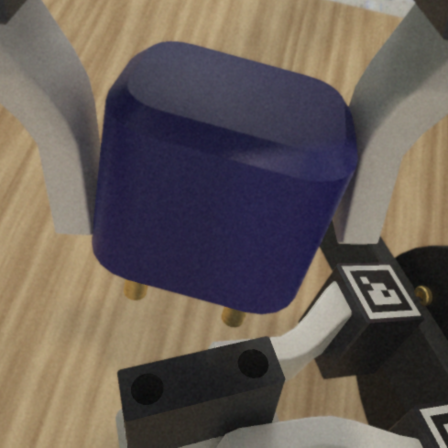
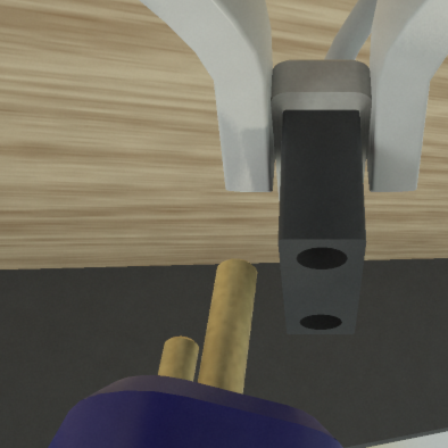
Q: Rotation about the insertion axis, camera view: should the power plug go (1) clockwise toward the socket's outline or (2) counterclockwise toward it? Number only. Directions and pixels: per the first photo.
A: 2
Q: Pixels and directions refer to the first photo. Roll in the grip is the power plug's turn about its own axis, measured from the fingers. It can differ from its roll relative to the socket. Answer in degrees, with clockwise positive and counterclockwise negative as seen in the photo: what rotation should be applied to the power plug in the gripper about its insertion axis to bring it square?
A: -9°
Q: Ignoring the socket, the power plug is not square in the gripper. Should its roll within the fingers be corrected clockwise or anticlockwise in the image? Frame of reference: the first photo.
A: Anticlockwise
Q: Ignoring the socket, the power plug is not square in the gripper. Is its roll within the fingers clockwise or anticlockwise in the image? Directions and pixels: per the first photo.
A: Clockwise
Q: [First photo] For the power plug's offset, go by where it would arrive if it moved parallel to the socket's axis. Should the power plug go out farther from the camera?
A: No
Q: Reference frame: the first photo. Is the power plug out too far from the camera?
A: Yes
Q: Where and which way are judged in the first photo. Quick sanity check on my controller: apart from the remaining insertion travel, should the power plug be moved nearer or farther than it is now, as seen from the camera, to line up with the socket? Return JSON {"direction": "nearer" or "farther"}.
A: {"direction": "nearer"}
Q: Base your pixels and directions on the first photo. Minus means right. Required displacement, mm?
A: -3.9 mm
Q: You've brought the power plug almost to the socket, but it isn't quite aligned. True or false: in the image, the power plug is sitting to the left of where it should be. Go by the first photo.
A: True
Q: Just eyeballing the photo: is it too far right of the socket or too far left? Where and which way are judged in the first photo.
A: It's too far left.
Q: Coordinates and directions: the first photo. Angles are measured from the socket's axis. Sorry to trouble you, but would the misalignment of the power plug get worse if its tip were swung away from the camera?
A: No
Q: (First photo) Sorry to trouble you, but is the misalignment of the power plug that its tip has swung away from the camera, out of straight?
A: No
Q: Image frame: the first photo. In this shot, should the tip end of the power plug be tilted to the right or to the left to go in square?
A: It should be tilted to the right.
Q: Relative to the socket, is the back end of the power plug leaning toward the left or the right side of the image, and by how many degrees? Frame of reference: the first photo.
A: Toward the right side, 9 degrees
